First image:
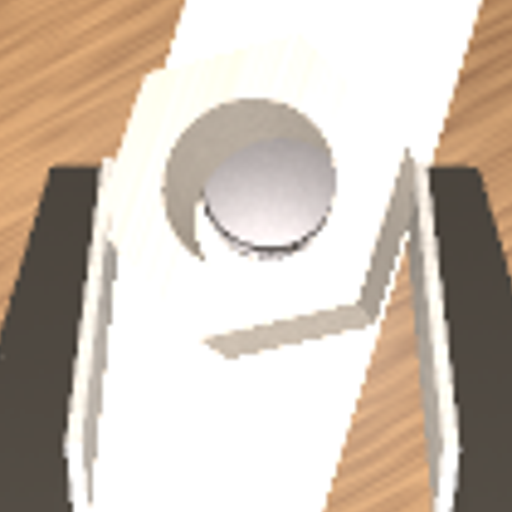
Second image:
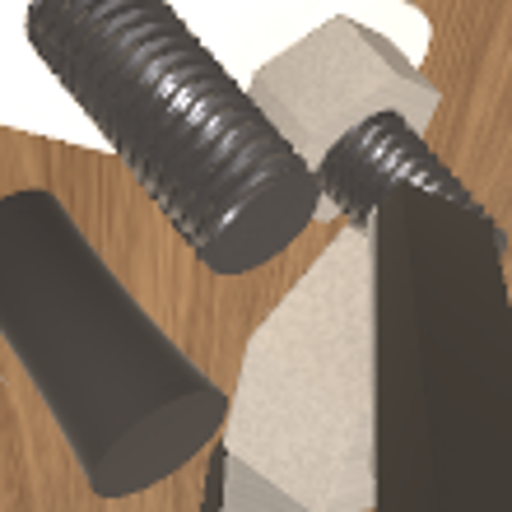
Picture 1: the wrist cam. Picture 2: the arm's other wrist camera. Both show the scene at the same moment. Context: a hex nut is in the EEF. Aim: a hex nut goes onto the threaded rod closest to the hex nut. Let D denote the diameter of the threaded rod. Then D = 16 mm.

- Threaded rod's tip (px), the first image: (269, 179)
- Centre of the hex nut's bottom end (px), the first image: (276, 218)
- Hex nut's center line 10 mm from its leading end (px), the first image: (255, 193)
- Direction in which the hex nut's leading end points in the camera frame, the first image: [0.24, 0.19, 0.95]
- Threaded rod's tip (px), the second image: (266, 227)
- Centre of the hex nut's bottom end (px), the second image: (312, 335)
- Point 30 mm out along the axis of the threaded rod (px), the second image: (435, 433)
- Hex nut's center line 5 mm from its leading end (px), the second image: (350, 362)
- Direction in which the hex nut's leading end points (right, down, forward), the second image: [-0.76, -0.55, 0.34]
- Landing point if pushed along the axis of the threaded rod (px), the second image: (232, 236)
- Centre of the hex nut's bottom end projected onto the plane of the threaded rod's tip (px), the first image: (274, 225)
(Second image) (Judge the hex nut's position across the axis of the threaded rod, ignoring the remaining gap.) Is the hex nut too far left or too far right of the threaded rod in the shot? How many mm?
Left, 3.4 mm
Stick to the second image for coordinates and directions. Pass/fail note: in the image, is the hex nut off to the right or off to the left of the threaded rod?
Off to the left
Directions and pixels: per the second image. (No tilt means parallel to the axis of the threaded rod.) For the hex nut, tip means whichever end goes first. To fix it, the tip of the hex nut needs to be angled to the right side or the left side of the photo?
It needs to be angled to the right side.
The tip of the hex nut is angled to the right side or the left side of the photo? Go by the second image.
It is angled to the left side.
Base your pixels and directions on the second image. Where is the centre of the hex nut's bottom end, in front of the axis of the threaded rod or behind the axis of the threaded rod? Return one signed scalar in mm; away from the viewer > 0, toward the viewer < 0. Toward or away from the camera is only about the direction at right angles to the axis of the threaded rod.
-3.6
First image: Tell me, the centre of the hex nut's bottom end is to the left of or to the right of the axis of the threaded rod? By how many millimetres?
0.6 mm right
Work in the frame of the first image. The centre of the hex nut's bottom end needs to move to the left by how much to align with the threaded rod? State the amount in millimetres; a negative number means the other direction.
+0.6
